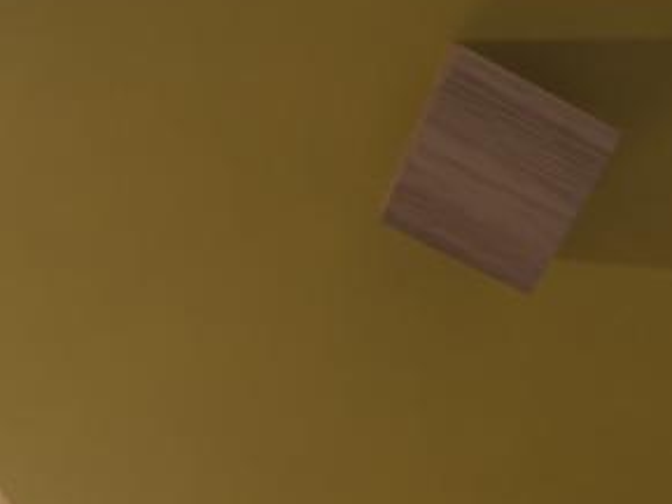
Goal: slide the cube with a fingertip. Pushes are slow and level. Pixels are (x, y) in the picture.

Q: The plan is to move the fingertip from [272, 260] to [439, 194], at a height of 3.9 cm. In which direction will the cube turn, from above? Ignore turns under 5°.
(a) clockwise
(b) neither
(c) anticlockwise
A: b
